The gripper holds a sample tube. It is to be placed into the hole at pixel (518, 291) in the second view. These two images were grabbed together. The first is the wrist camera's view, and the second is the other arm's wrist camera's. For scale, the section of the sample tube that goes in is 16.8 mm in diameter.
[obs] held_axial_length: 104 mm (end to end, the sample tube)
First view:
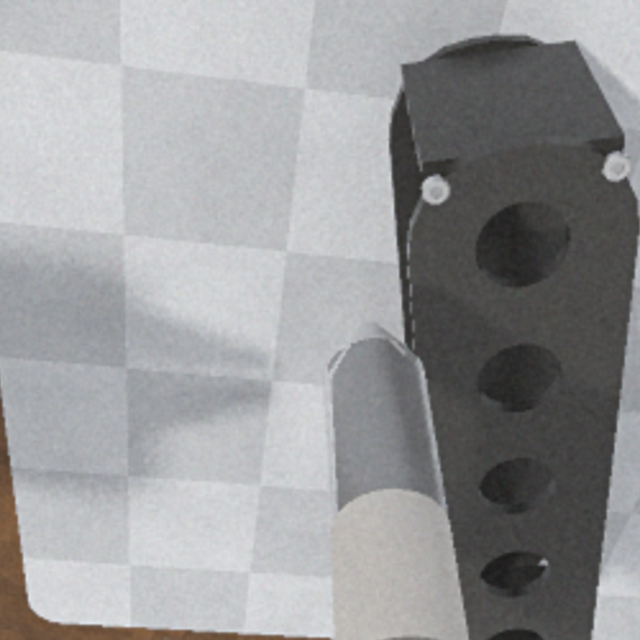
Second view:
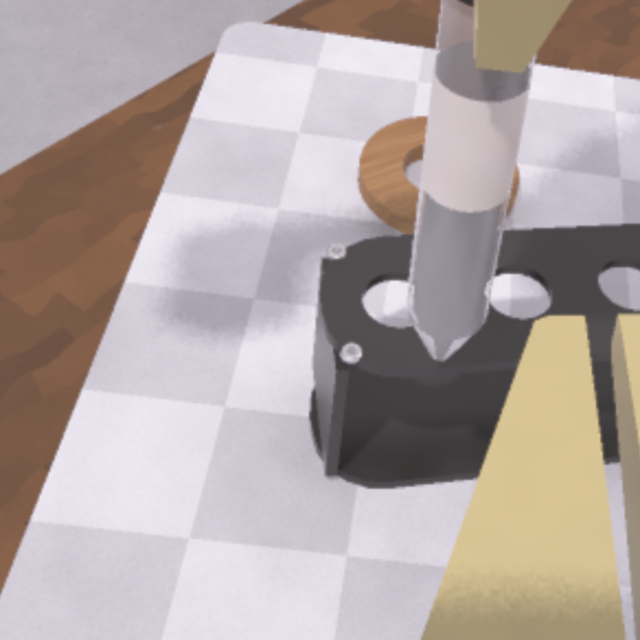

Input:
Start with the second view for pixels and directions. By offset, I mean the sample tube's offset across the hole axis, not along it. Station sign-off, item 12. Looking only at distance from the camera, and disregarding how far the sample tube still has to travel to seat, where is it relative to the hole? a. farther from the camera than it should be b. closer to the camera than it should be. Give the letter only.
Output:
b
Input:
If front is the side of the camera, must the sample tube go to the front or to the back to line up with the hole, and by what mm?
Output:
To the back, 37.6 mm.
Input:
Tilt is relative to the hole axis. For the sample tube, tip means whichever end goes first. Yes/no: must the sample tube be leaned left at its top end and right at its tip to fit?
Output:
no
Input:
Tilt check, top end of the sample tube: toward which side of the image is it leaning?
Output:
Left
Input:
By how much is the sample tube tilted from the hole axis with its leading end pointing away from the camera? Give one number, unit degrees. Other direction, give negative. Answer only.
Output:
1
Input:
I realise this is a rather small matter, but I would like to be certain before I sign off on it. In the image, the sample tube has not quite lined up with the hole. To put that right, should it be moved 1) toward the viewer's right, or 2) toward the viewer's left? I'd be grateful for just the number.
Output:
1
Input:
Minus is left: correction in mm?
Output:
14.5 mm
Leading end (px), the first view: (369, 331)
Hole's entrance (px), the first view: (519, 379)
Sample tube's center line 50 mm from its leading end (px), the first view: (389, 527)
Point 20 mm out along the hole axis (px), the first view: (536, 443)
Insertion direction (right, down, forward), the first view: [-0.04, -0.73, 0.68]
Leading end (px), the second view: (439, 352)
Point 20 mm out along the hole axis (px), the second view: (532, 235)
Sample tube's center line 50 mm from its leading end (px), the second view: (465, 184)
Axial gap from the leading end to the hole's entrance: 16.6 mm
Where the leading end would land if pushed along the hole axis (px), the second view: (430, 399)
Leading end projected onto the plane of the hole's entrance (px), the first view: (363, 279)
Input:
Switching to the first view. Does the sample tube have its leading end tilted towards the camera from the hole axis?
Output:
No
